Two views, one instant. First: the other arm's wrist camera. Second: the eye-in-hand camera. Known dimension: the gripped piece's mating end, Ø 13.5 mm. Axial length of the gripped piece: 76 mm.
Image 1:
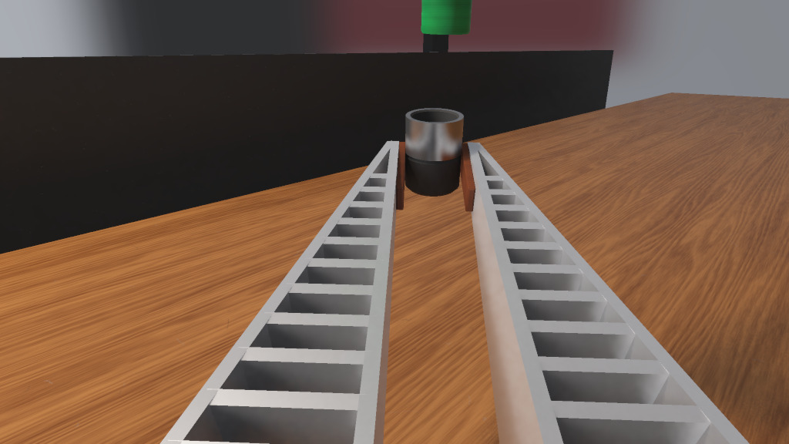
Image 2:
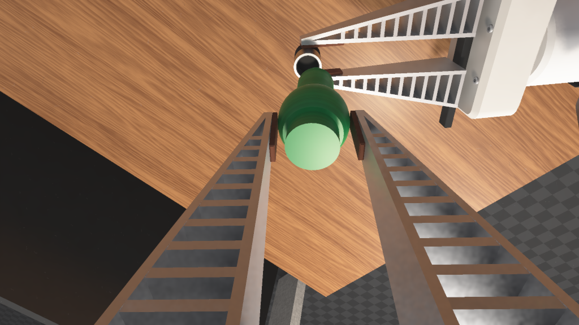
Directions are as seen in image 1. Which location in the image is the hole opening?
(434, 115)

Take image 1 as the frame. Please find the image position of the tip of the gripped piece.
(445, 33)

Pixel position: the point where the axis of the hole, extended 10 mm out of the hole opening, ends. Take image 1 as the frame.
(435, 82)

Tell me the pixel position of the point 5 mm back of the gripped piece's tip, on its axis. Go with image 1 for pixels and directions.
(446, 13)

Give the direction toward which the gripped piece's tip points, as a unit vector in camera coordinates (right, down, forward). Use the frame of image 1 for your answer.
[-0.01, 0.91, 0.42]

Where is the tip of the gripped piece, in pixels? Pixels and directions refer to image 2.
(316, 78)

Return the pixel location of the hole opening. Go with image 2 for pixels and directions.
(307, 67)

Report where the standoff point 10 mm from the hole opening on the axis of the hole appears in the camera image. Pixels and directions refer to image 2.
(307, 72)

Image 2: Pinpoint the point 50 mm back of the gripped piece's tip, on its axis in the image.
(313, 117)

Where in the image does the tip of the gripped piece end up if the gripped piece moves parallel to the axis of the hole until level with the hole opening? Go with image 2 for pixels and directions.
(314, 64)

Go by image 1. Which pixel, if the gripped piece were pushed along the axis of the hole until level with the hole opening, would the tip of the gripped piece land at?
(441, 119)

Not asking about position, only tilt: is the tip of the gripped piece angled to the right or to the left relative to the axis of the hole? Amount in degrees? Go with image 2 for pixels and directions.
Right, 2.7 degrees

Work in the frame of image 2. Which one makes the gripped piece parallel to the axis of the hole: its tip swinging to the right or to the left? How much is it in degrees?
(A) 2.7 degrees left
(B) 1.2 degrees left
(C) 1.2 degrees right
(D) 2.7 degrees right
A

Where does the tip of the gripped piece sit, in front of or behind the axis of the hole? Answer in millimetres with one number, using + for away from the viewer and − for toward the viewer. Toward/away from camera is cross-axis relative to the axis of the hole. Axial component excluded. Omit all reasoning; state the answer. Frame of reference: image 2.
-1.7

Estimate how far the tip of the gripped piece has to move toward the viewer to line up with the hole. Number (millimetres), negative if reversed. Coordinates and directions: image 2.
-1.7
